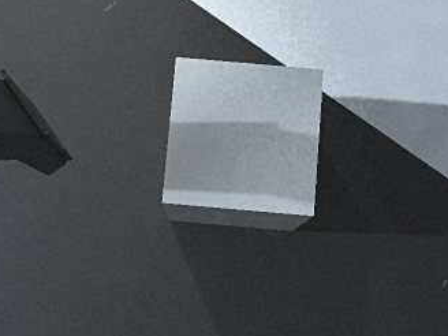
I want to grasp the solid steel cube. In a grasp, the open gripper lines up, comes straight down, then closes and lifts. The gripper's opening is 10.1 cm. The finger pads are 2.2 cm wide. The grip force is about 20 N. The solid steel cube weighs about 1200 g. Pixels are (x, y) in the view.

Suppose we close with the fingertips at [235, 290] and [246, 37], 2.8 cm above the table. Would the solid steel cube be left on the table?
No
